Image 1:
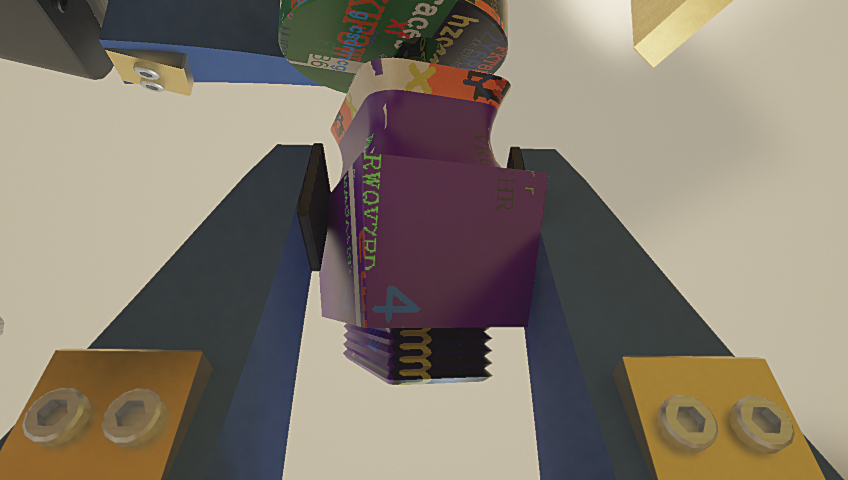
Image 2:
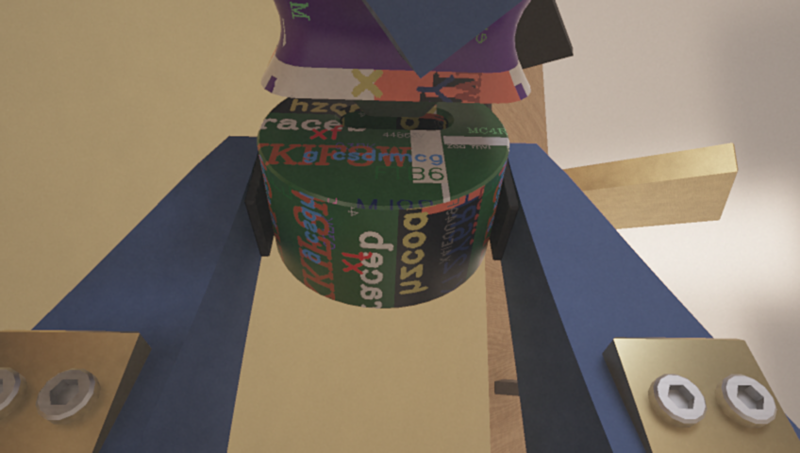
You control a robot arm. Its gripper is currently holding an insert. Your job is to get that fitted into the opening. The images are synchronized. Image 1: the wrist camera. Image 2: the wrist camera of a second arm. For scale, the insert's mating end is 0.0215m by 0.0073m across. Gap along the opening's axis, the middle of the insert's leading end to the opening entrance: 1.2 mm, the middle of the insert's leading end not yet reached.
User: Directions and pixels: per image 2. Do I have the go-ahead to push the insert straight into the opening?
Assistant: Yes. It's lined up and straight, so slide it straight in.

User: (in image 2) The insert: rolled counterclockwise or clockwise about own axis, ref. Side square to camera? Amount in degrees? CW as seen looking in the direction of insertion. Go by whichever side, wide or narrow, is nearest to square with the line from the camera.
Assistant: Counterclockwise, 1.3°

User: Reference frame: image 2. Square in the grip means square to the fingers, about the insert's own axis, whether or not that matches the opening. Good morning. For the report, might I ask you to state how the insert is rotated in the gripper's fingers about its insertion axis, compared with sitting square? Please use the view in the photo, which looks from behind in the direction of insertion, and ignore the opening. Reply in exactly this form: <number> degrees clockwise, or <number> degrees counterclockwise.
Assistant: 18.2 degrees clockwise
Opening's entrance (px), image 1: (410, 64)
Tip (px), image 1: (410, 69)
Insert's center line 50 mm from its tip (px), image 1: (406, 300)
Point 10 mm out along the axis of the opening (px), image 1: (410, 108)
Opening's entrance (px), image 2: (394, 117)
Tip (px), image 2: (394, 111)
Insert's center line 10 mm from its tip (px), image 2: (396, 61)
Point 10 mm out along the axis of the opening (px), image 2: (396, 68)
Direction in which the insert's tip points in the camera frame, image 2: [-0.04, 0.74, 0.67]
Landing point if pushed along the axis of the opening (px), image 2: (394, 117)
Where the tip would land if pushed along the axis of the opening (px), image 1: (410, 64)
